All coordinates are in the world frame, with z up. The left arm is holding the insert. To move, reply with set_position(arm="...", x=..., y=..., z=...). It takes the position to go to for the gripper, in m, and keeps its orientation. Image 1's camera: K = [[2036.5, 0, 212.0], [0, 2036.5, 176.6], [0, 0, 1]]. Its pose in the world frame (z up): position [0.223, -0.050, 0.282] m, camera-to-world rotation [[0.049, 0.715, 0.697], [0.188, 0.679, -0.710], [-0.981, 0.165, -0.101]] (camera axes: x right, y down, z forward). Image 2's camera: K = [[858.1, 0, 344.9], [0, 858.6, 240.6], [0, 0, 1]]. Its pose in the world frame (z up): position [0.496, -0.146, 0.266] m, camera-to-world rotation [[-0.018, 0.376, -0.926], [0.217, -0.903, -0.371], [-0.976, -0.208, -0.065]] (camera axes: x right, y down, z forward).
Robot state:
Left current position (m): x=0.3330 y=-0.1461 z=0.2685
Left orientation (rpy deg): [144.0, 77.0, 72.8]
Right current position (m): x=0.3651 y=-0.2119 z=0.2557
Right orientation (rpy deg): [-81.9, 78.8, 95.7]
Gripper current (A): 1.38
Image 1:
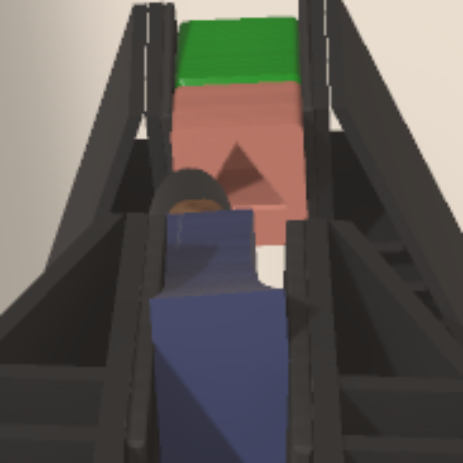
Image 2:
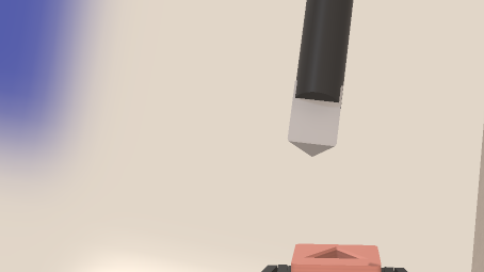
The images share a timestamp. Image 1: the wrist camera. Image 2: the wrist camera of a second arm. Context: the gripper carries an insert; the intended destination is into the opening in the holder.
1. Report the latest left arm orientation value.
[144.0, 77.0, 72.8]
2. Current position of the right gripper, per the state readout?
x=0.3651 y=-0.2119 z=0.2557
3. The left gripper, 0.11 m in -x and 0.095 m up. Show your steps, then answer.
Now at x=0.3330 y=-0.1461 z=0.2685
Move by x=-0.1100 y=0.0000 z=0.0950
x: 0.3330 - 0.1100 = 0.2230
y: -0.1461 + 0.0000 = -0.1461
z: 0.2685 + 0.0950 = 0.3635
Answer: set_position(arm="left", x=0.2230, y=-0.1461, z=0.3635)
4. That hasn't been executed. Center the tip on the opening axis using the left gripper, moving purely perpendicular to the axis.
set_position(arm="left", x=0.3406, y=-0.1438, z=0.2644)
